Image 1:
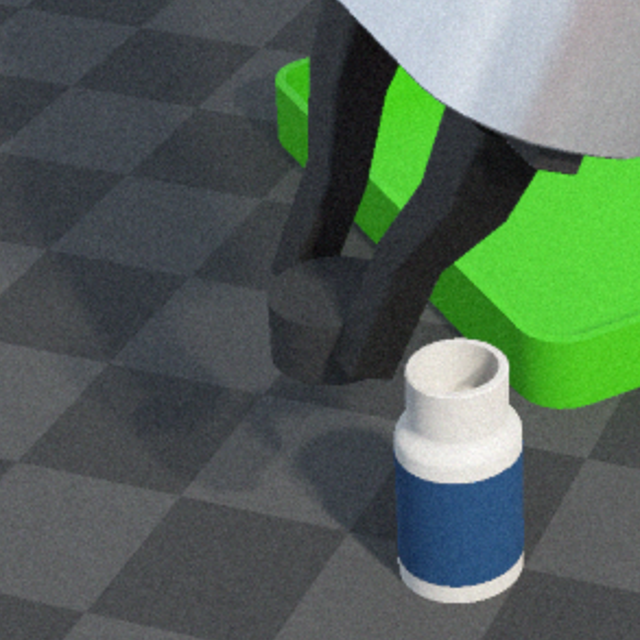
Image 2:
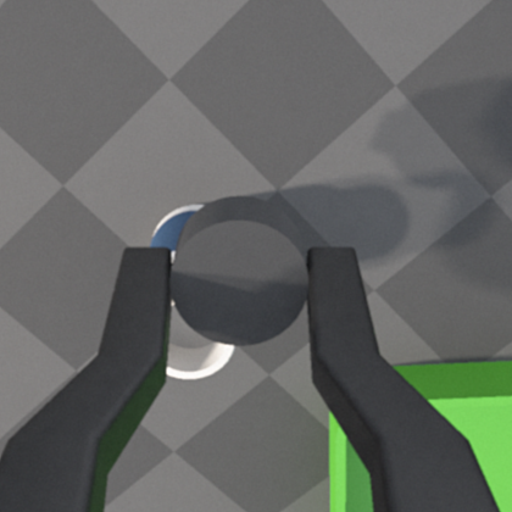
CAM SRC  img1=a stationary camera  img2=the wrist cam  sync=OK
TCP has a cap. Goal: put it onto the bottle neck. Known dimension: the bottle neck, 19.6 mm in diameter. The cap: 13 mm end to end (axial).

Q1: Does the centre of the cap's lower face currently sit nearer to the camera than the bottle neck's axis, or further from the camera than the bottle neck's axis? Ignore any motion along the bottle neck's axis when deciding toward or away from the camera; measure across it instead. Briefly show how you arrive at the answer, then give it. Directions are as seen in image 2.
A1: Image 2: leading end at (239, 256), bottle neck at (187, 338)
Image 1: leading end at (336, 349), bottle neck at (456, 366)
Let g be the gap along the axis, d the offset away from image 2's camera, and s the offset to the right in image 2
s ≈ 8.8 mm
In image 2 it looks -16.5 mm out along the axis: 0.48 g + 0.87 d - 0.05 s = -16.5
In image 1 it looks 4.4 mm out along the axis: 0.82 g + 0.18 d + 0.54 s = 4.4
Solving: g = 4.1 mm, d = -20.7 mm
Answer: Nearer
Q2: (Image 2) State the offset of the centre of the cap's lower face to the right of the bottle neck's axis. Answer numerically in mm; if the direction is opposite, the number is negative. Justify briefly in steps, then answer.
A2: Leading end at (239, 256), bottle neck at (187, 338)
Gap along the axis ≈ 4.0 mm
Pushed straight on, it lands at (239, 248)
Its miss has a component of 44.7 px to the right
Scale that way ≈ 5.07 px/mm
Offset = 44.7 / 5.07 = 8.8 mm
Answer: 8.8
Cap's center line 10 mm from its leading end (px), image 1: (334, 304)
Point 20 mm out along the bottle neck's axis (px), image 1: (454, 277)
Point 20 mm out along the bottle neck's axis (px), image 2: (180, 391)
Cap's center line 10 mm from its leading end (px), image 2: (239, 278)
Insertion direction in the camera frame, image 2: [0.00, -0.43, 0.90]
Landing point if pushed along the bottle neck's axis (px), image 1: (337, 367)
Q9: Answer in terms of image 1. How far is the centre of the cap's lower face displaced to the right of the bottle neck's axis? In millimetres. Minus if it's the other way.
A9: -22.2
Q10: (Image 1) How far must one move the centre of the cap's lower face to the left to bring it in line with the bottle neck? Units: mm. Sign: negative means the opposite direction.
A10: -22.2
